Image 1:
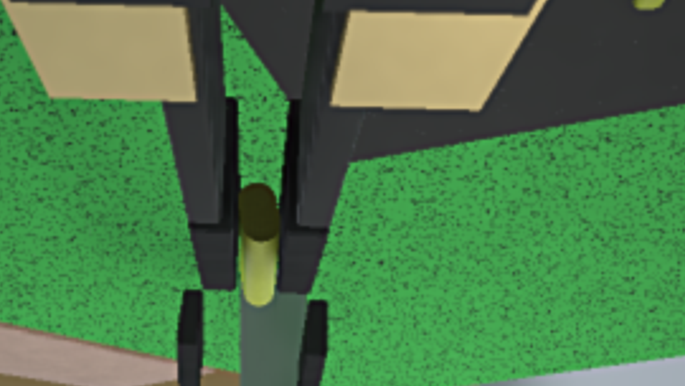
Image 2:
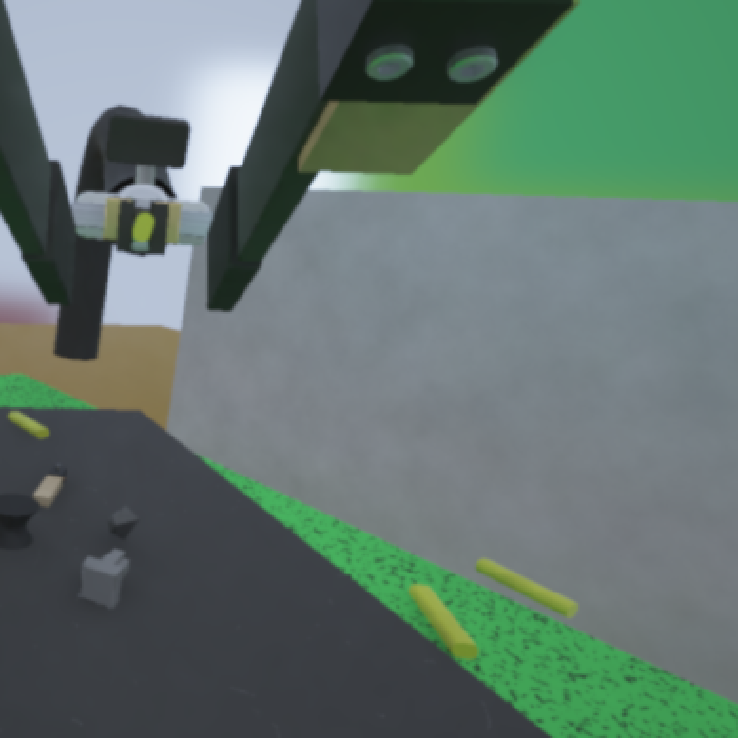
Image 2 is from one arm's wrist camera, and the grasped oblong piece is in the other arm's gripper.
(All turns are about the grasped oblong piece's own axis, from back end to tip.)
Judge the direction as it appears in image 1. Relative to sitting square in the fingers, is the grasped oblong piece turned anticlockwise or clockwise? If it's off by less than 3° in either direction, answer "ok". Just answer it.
anticlockwise
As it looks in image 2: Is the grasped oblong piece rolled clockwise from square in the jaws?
yes
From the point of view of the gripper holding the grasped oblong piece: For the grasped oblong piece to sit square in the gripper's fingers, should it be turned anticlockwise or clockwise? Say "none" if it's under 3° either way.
clockwise
